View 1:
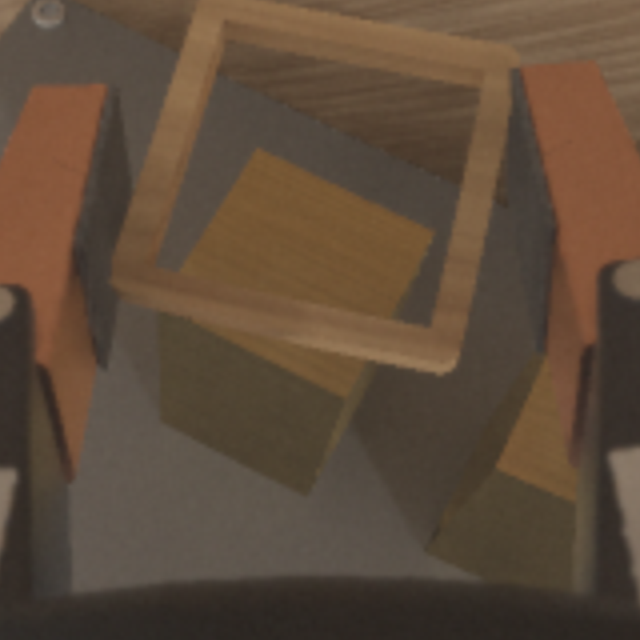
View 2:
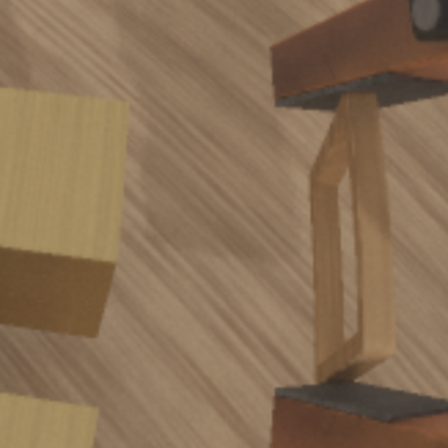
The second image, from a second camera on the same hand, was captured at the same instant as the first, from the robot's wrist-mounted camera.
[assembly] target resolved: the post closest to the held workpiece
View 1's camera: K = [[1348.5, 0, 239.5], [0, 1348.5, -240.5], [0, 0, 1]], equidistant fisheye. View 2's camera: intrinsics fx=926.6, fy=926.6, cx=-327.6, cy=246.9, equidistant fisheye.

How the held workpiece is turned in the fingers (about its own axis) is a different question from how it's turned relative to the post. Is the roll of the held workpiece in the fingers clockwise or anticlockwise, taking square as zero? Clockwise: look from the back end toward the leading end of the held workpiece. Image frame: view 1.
Clockwise
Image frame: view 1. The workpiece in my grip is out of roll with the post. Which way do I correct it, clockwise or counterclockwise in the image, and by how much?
Clockwise, by 13°.
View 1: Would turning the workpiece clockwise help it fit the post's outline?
Yes.
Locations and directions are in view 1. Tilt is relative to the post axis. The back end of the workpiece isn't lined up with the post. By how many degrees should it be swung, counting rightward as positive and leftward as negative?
+6°
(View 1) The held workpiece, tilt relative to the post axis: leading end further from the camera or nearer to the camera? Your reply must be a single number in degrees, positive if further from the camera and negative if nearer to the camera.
7
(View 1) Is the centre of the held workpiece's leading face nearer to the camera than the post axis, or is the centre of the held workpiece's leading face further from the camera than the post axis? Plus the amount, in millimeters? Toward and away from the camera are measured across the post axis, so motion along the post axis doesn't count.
5 mm nearer
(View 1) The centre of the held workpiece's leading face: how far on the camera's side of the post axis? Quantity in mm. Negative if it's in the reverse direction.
5
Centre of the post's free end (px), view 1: [299, 268]
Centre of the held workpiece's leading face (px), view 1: [322, 183]
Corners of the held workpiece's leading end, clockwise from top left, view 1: [207, 8], [518, 66], [454, 377], [110, 298]
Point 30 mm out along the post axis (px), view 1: [323, 156]
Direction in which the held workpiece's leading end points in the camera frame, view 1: [0.09, 0.64, 0.77]
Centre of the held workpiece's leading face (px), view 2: [333, 250]
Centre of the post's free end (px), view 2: [114, 224]
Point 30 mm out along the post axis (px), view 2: [306, 252]
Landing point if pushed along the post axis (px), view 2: [116, 219]
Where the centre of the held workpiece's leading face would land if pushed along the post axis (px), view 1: [295, 302]
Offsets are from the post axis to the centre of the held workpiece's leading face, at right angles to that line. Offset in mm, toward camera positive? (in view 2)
5 mm
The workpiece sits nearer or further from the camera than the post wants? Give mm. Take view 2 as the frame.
Nearer, 5 mm.
